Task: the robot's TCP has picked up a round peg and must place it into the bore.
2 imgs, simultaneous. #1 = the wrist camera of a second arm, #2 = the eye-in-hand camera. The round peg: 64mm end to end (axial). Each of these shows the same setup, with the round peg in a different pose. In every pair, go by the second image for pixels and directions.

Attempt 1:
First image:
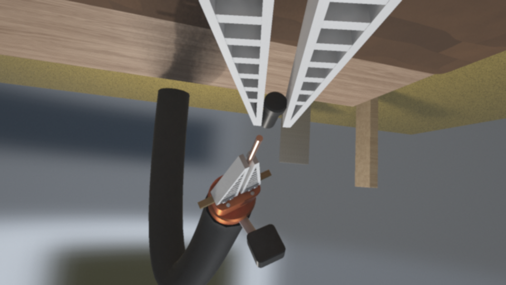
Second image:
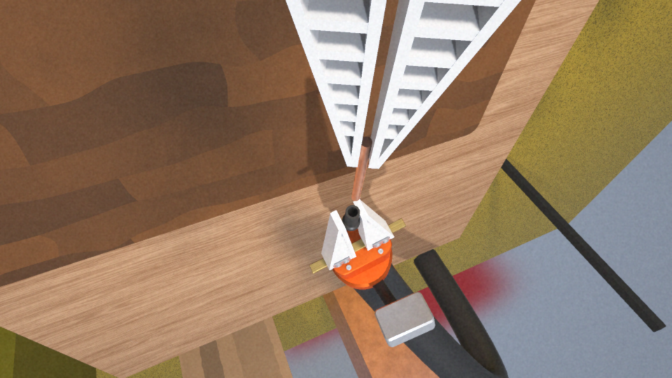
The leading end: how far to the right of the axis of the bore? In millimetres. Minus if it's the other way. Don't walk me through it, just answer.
0.0

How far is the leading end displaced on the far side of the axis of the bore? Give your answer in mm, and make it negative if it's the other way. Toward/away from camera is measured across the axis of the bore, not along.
0.0

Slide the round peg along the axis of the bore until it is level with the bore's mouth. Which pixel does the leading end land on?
x=352, y=212

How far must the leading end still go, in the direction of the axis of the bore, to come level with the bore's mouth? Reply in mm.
26.6 mm

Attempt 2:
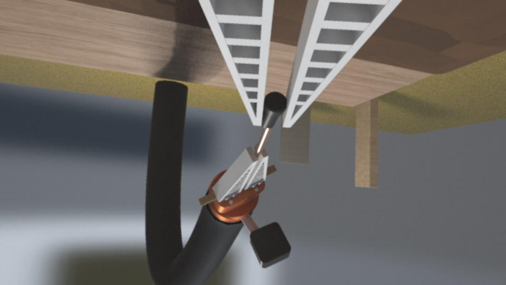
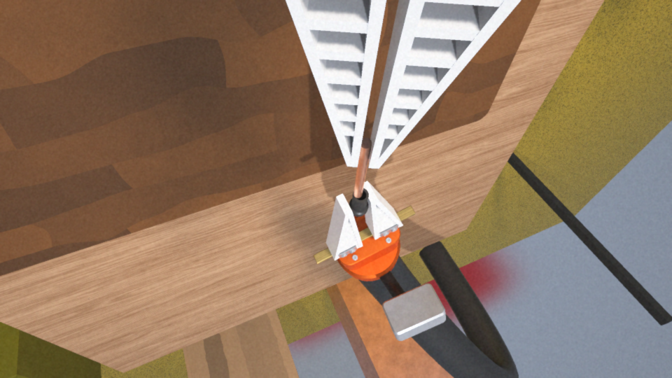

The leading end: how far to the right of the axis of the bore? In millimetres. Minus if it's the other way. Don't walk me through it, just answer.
-1.8

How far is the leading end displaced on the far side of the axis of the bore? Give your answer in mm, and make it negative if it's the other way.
-1.4

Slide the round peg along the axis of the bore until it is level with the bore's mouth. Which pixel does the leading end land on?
x=357, y=196

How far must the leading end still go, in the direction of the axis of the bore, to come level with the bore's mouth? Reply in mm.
4.7 mm

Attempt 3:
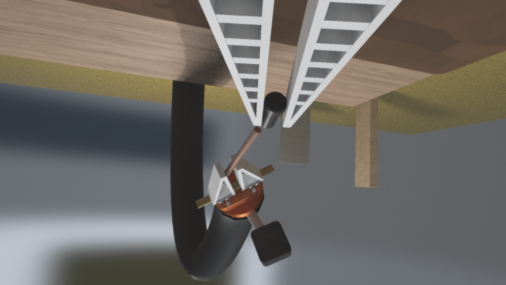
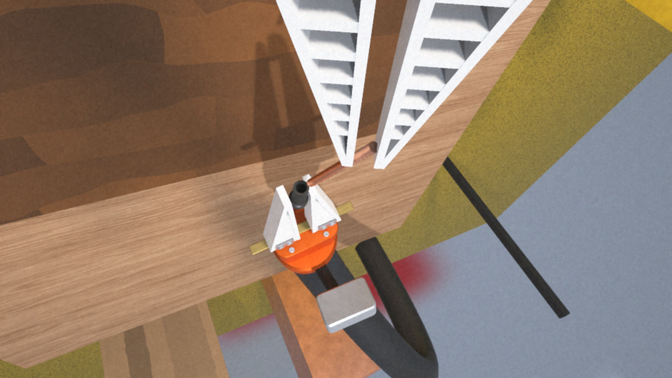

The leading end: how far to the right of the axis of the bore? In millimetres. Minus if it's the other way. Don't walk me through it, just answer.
4.4

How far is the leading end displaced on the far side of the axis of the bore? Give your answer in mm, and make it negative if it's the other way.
1.2

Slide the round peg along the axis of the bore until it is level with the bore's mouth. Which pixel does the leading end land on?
x=309, y=188

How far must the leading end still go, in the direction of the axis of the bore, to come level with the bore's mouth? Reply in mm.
8.9 mm

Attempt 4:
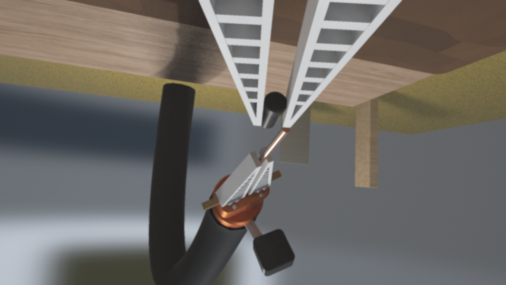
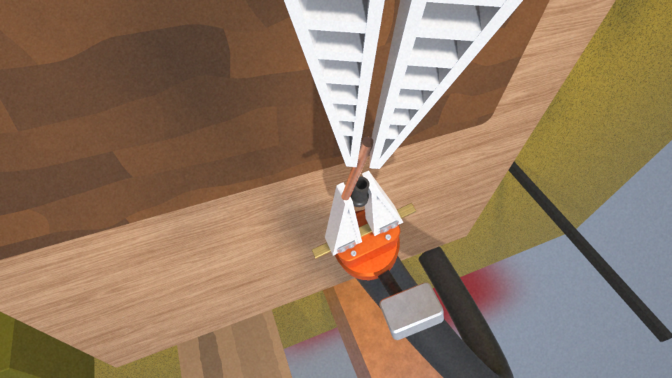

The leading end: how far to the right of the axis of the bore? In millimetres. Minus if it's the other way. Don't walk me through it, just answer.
-7.7

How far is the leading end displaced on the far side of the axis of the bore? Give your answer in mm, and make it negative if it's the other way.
-9.3

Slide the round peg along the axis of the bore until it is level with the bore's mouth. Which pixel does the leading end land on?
x=345, y=196

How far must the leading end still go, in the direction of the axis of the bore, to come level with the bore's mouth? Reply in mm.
0.4 mm
